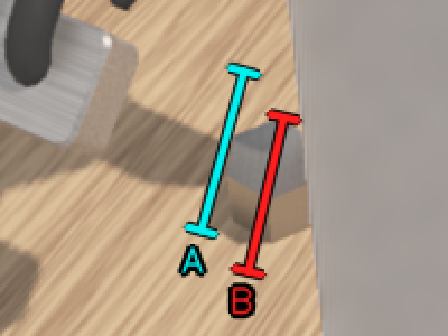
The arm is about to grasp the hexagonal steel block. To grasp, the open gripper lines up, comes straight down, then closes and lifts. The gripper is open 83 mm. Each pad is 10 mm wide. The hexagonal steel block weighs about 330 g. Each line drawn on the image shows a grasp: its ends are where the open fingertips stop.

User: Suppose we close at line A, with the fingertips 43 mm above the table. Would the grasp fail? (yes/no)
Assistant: yes
